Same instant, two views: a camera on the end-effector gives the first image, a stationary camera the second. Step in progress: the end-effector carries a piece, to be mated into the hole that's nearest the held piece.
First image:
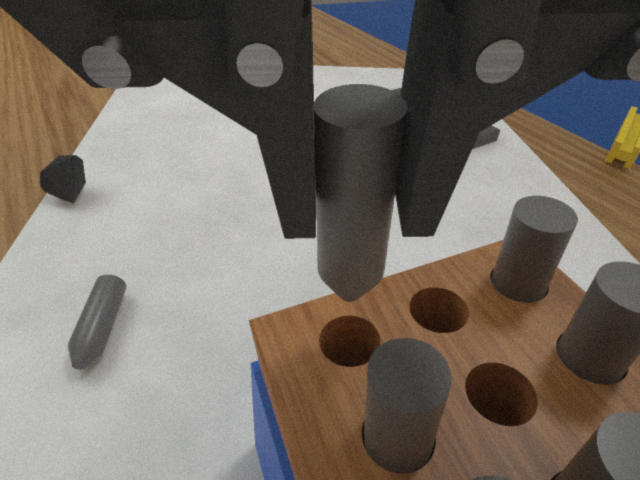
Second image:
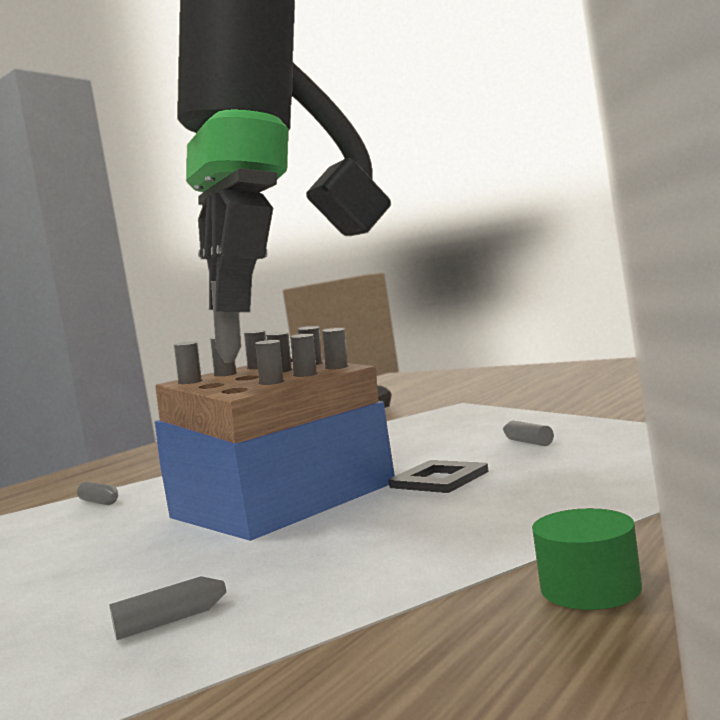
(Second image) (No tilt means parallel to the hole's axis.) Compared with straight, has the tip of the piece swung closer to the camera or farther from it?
closer

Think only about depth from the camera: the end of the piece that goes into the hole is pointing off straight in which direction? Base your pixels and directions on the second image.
Toward the camera

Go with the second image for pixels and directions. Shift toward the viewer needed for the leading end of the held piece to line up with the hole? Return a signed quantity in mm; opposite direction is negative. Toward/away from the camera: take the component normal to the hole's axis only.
0

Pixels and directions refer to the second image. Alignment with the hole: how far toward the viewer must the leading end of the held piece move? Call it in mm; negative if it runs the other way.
0

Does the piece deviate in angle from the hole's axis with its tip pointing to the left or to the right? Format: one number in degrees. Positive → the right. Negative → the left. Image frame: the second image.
-2.3

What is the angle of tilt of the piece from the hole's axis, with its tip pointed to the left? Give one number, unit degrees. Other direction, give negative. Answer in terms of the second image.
2.3

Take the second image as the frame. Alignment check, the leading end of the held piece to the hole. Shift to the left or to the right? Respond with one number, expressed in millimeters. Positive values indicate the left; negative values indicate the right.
-1

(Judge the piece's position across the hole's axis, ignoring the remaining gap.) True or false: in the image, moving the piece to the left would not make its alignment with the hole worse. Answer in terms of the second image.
False
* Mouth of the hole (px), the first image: (349, 339)
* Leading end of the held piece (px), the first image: (349, 292)
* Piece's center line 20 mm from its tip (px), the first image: (353, 223)
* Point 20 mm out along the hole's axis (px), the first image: (349, 282)
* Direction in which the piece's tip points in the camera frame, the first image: [0.01, 0.71, 0.70]
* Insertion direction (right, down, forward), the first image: [0.04, 0.74, 0.67]
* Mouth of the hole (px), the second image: (234, 390)
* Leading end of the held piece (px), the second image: (229, 362)
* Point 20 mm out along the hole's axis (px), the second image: (230, 354)
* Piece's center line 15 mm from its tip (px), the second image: (227, 334)
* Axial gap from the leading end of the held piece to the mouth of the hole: 16 mm
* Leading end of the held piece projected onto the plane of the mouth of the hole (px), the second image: (232, 391)
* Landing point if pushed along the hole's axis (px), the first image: (349, 335)

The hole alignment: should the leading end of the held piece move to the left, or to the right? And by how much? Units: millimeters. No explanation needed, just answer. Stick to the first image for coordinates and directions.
0 mm

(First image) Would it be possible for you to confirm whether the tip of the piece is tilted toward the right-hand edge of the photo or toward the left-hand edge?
It is tilted toward the left-hand edge.
